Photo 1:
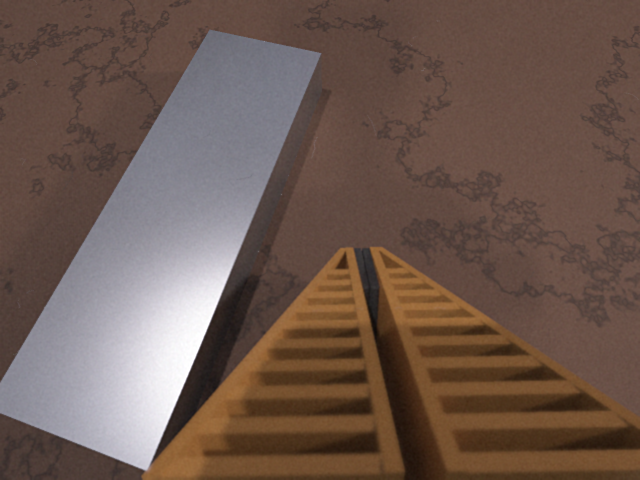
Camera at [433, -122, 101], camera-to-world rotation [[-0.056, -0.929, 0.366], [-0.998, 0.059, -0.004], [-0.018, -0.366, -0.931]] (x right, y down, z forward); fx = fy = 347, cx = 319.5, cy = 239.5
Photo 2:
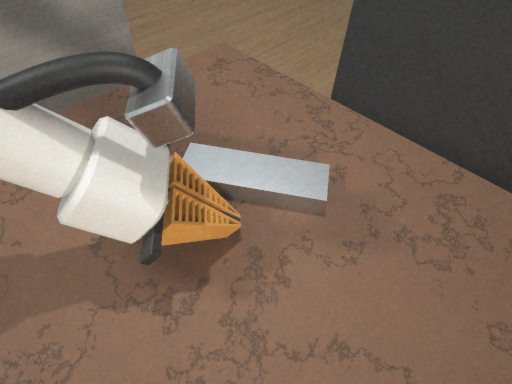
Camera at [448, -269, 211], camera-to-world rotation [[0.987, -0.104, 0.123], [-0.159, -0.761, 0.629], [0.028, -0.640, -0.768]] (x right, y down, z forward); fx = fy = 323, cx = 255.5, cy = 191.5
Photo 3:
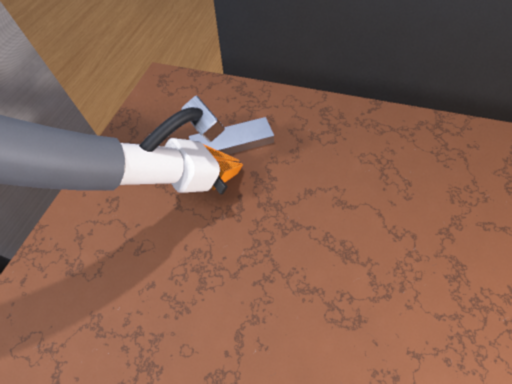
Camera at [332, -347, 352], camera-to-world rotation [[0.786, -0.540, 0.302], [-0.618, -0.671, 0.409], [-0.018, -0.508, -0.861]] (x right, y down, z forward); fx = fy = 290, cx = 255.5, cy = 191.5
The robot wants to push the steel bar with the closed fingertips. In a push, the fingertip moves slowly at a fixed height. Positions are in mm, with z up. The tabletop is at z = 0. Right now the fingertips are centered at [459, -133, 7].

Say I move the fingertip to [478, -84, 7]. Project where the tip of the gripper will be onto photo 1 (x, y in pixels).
[187, 222]

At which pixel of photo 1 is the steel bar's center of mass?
[196, 209]

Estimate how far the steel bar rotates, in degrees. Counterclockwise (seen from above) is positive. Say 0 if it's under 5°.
-14

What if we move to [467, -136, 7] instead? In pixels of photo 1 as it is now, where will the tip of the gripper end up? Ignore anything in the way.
[367, 244]

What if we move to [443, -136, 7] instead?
[377, 329]
